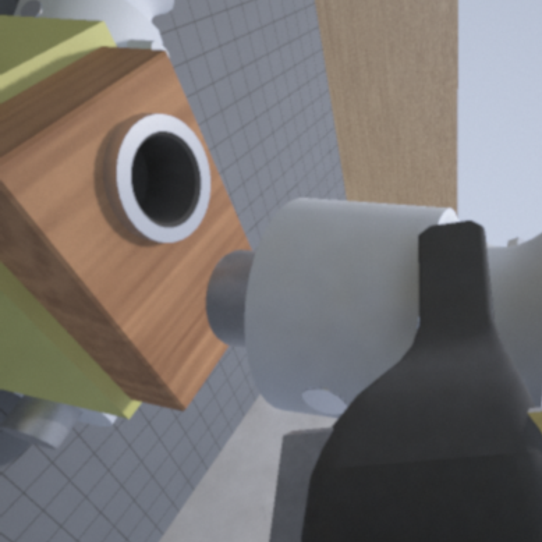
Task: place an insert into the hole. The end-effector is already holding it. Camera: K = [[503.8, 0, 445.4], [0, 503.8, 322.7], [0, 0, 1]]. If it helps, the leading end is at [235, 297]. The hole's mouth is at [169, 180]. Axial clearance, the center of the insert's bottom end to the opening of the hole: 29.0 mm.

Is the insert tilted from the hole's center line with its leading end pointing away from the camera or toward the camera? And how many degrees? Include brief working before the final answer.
Leading end at [235, 297]
50 mm back along its center line: [473, 323]
If it were straight, that would be at [470, 338]
The difference has a component of 1.7 px away from the camera
At about 0.95 px/mm, that's 1.7 / 0.95 = 1.8 mm
Its tail end leans asin(1.8 / 50) = 2° that way, so its leading end points toward the camera
=> Toward, 2°
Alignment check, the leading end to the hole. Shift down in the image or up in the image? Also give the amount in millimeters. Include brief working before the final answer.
Leading end at [235, 297], hole at [169, 180]
Gap along the axis ≈ 29.0 mm
Pushed straight in, it lands at [117, 277]
Its miss has a component of 103.4 px down in the image
Scale that way ≈ 4.41 px/mm
Offset = 103.4 / 4.41 = 23.4 mm
=> Up, 23.4 mm
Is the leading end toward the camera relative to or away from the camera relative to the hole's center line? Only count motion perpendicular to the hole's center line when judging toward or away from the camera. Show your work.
Leading end at [235, 297], hole at [169, 180]
Gap along the axis ≈ 29.0 mm
Pushed straight in, it lands at [117, 277]
Its miss has a component of 43.5 px toward the camera
Scale that way ≈ 3.5 px/mm
Offset = 43.5 / 3.5 = 12.4 mm
=> Toward
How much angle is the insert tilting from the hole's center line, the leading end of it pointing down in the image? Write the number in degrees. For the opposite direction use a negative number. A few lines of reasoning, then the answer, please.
Leading end at [235, 297]
50 mm back along its center line: [473, 323]
If it were straight, that would be at [470, 338]
The difference has a component of 13.5 px up in the image
At about 5.24 px/mm, that's 13.5 / 5.24 = 2.6 mm
Its tail end leans asin(2.6 / 50) = 3° that way, so its leading end points down in the image
=> 3
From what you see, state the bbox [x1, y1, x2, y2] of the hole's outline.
[134, 135, 198, 224]
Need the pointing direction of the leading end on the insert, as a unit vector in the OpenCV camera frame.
[-0.98, -0.11, 0.17]
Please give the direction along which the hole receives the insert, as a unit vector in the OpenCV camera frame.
[-0.97, -0.16, 0.20]
